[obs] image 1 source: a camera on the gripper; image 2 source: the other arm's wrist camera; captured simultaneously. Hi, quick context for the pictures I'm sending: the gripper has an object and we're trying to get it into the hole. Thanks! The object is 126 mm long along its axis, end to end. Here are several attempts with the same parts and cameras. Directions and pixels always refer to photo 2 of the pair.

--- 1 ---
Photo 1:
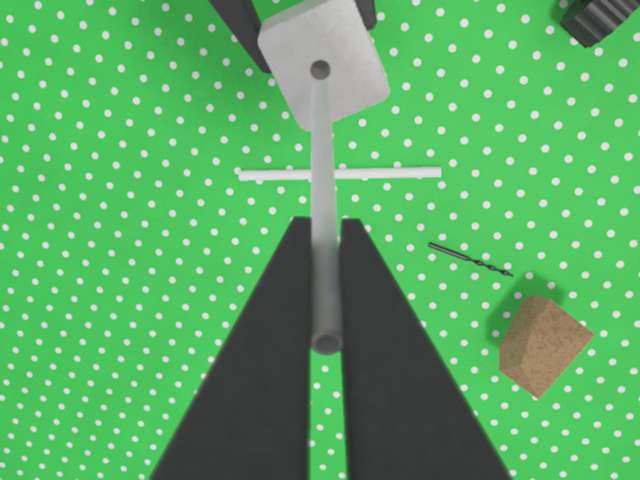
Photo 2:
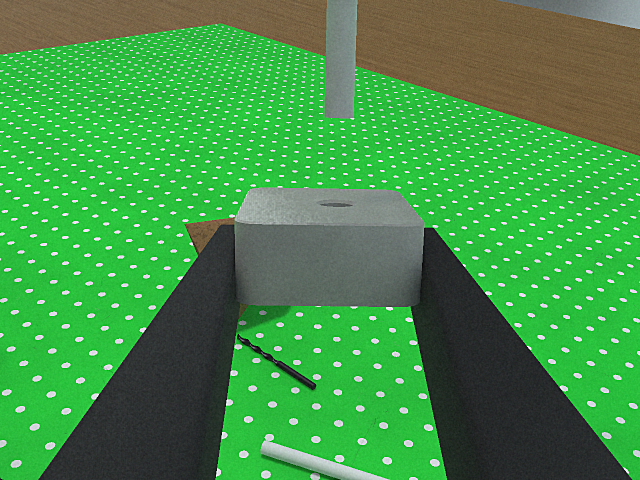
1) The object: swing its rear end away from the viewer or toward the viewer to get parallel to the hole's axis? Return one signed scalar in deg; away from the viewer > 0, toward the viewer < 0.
0.0
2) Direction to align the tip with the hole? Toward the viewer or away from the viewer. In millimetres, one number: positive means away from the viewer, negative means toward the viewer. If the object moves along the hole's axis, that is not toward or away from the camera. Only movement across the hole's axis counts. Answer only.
0.0
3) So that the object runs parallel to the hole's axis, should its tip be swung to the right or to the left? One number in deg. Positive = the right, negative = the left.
0.0

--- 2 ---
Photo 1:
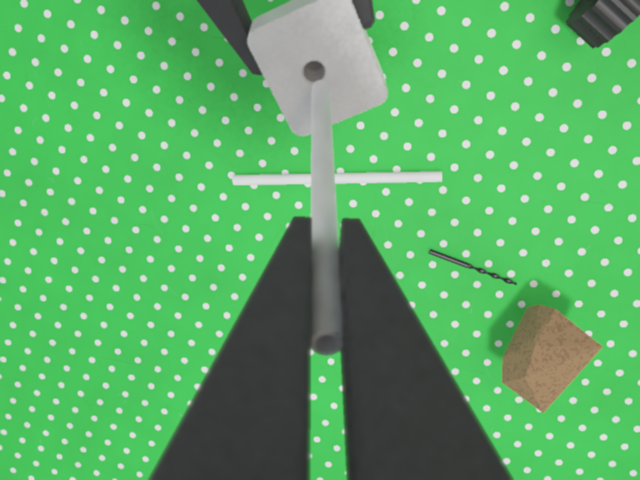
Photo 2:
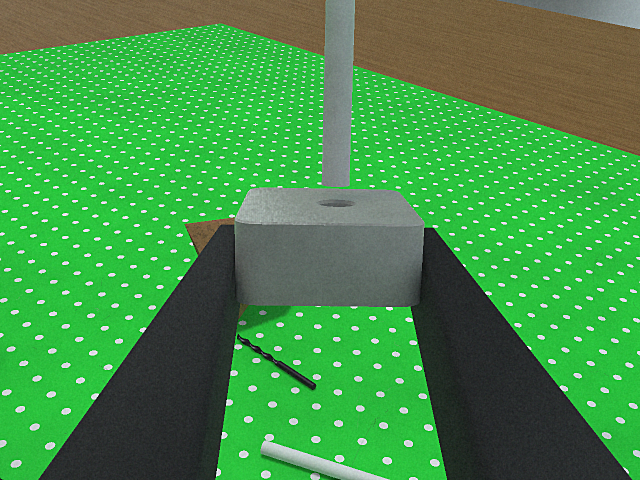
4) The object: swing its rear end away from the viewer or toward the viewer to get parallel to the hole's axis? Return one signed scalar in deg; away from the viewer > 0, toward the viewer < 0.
0.0
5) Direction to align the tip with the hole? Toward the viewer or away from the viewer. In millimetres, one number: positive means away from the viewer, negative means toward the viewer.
-5.1
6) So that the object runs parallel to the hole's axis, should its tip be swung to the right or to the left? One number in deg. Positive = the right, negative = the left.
0.0

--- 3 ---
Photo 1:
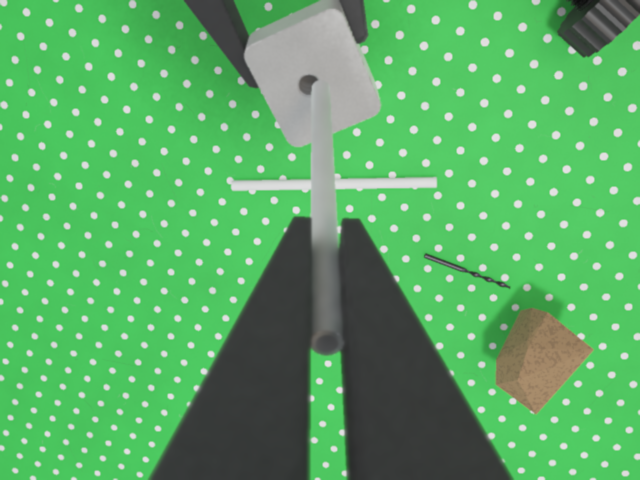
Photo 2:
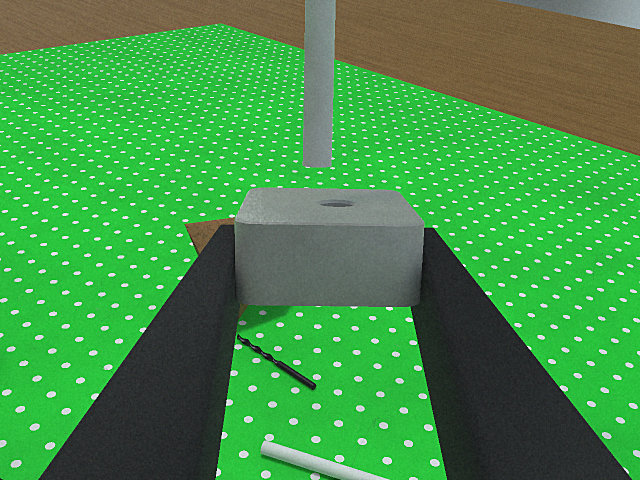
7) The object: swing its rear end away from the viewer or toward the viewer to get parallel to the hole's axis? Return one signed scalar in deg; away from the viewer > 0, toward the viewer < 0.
0.0
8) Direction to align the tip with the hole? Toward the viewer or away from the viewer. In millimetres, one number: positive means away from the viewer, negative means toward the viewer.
0.1
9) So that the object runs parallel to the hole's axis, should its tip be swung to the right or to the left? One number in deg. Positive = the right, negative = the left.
0.0

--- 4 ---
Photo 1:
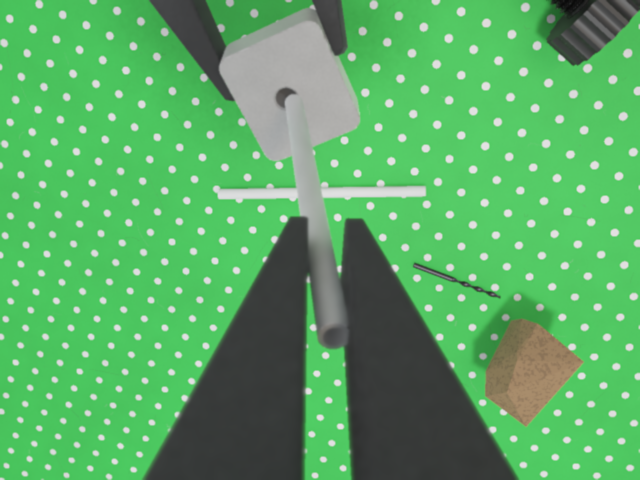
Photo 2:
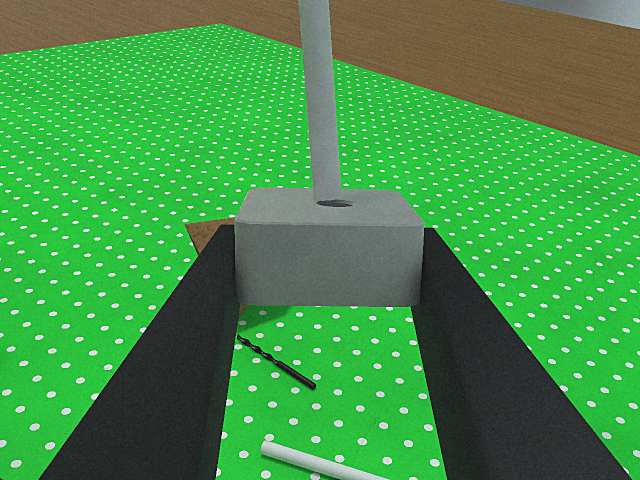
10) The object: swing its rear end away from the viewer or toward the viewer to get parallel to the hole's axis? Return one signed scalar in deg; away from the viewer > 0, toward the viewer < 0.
0.9
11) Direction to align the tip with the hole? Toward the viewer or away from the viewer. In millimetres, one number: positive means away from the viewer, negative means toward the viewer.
-2.1
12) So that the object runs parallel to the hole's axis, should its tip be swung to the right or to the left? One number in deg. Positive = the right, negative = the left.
-5.4

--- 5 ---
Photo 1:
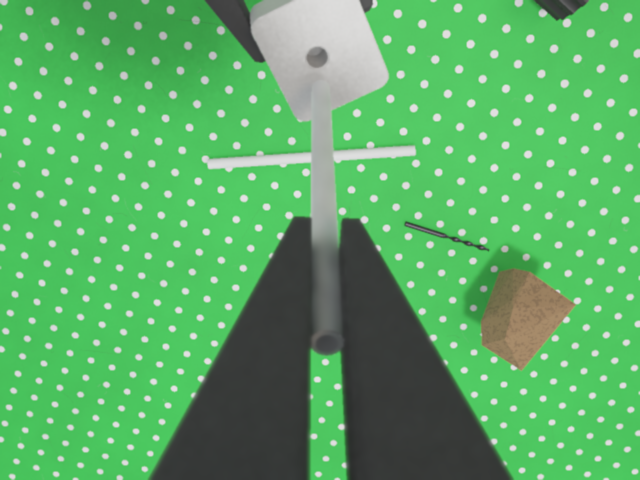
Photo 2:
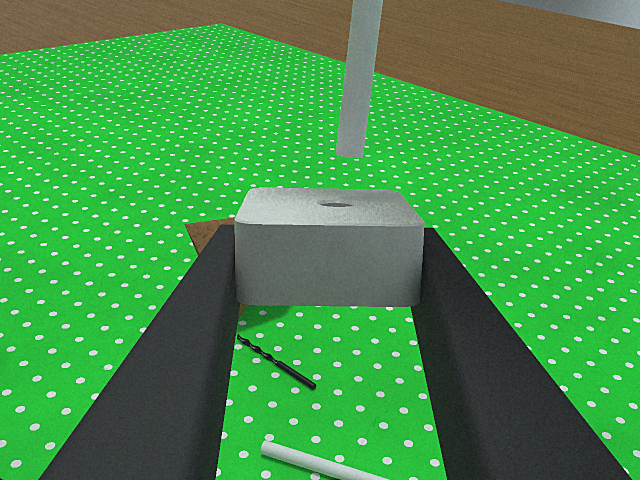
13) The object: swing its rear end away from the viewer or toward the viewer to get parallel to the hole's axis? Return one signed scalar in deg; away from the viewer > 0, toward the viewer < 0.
4.4
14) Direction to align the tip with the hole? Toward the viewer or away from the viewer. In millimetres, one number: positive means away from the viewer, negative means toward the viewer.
-6.5
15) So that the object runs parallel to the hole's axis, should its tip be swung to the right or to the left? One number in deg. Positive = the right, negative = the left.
5.0
